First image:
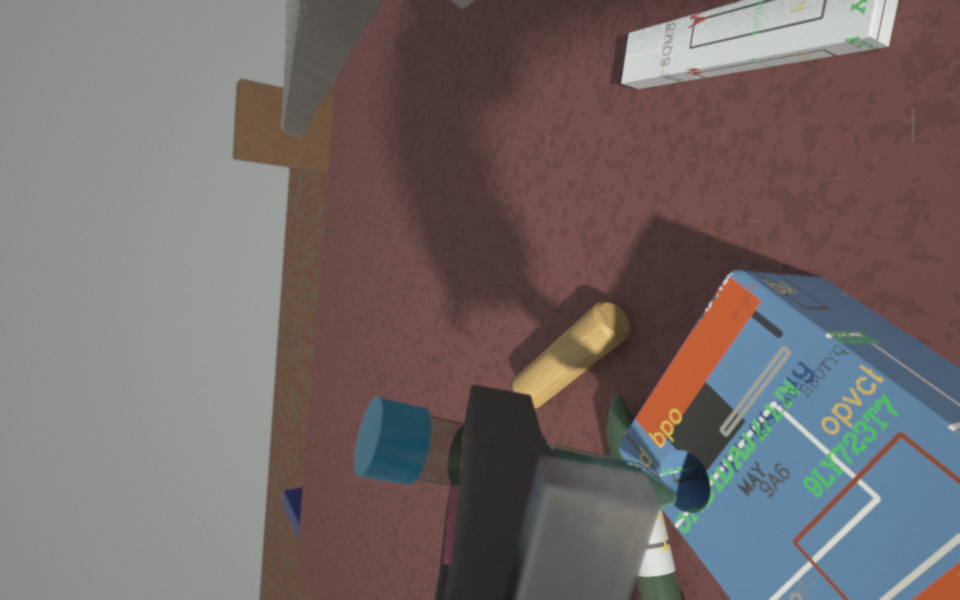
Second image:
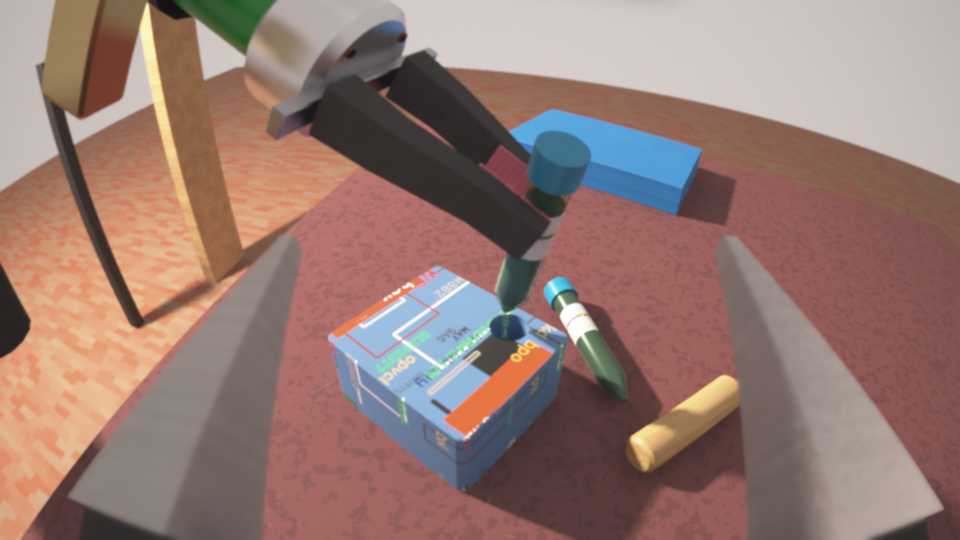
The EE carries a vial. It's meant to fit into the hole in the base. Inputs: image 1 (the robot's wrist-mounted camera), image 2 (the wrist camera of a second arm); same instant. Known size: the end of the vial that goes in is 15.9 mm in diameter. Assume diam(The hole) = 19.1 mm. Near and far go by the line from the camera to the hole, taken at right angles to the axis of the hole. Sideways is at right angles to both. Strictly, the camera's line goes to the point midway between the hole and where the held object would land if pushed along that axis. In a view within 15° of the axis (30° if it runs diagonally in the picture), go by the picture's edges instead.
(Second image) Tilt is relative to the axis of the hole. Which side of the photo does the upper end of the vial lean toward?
The right.

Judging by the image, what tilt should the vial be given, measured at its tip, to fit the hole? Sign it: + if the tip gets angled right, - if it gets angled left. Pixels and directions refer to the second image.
9°

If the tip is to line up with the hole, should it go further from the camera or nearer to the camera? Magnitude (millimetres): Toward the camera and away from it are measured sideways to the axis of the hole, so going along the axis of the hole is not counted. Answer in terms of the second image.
nearer, 3.1 mm

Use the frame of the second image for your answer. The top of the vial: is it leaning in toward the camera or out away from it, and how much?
In toward the camera, 15 degrees

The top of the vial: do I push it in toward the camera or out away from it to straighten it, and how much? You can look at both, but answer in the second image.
Out away from the camera, 15 degrees
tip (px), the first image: [671, 497]
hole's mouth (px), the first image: [684, 481]
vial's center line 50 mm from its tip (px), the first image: [532, 469]
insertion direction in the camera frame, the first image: [0.85, 0.02, 0.53]
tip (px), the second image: [505, 309]
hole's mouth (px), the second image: [508, 327]
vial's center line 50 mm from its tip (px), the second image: [530, 241]
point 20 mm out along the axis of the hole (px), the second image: [511, 295]
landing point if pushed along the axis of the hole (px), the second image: [504, 322]
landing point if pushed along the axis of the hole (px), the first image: [689, 493]
